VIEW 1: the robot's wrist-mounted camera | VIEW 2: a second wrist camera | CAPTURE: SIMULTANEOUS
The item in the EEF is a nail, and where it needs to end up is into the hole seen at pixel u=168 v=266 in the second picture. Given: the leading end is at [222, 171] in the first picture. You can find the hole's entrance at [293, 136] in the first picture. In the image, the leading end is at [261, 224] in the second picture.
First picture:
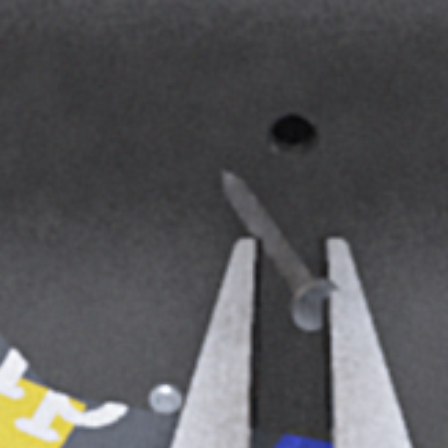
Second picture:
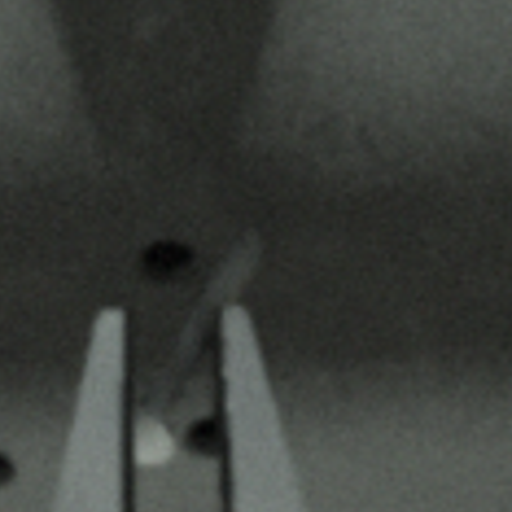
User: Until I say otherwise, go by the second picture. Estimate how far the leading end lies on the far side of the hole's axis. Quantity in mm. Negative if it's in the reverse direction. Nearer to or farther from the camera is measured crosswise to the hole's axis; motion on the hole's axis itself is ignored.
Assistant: -4.8

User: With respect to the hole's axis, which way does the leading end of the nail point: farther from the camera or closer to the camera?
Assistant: farther

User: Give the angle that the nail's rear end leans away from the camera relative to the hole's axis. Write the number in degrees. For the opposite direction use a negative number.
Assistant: -1.8

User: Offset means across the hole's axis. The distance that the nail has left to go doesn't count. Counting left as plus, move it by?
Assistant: 9.2 mm

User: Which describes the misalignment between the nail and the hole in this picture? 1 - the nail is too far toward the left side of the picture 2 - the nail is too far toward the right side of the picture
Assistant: 2
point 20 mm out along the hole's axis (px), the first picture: [293, 224]
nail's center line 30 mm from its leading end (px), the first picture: [317, 305]
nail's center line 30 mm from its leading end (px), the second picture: [140, 435]
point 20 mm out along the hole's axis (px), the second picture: [172, 413]
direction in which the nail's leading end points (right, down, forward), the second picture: [0.38, -0.59, 0.71]
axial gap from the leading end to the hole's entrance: 0.2 mm
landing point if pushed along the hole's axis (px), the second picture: [261, 223]
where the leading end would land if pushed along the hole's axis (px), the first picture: [222, 170]

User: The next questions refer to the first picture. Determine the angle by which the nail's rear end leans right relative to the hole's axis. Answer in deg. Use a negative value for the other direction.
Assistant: +23.1
